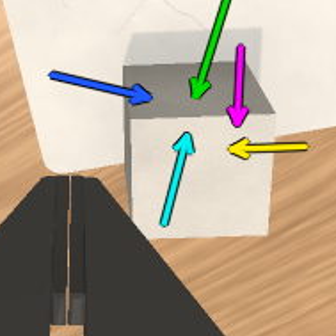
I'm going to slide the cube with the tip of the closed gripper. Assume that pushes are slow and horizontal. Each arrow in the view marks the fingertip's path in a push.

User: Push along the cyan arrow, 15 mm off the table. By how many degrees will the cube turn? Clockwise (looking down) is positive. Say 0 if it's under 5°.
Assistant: 0
